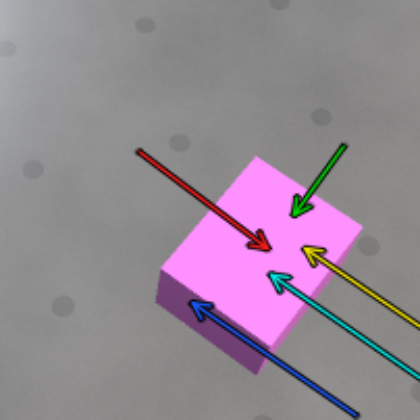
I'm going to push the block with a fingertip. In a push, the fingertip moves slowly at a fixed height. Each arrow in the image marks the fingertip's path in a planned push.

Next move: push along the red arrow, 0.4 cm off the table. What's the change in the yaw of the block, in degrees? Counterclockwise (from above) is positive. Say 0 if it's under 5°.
-22
